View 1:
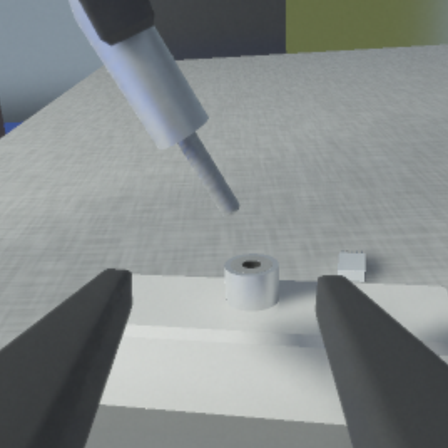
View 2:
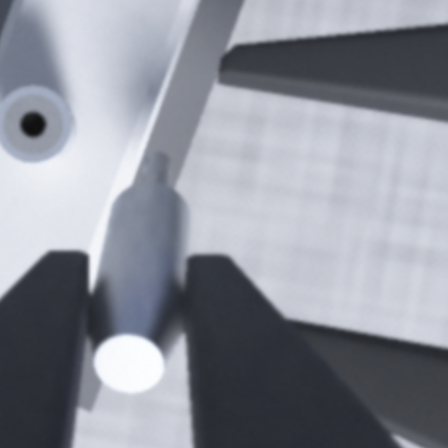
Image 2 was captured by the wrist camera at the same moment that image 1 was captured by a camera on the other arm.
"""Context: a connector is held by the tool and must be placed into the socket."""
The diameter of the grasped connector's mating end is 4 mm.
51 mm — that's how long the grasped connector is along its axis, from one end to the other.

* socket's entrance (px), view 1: (251, 264)
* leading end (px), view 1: (232, 211)
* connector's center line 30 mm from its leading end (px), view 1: (147, 74)
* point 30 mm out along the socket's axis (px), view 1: (247, 141)
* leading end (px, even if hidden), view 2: (158, 162)
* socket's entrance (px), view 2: (33, 124)
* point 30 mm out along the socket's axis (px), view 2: (5, 106)
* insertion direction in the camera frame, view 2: [0.04, -0.01, 1.00]
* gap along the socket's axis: 22 mm
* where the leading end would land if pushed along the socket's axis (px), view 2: (159, 168)
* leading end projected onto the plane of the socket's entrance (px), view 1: (237, 309)
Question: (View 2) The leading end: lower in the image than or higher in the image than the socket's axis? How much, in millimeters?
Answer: lower, 8 mm
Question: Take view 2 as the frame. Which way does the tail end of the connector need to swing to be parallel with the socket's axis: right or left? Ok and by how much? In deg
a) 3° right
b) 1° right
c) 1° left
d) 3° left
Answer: a
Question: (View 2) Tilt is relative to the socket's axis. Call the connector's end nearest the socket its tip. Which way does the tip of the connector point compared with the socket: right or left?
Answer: Right
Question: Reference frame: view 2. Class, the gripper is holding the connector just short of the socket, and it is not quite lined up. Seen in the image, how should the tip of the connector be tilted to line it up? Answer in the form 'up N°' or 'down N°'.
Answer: down 27°
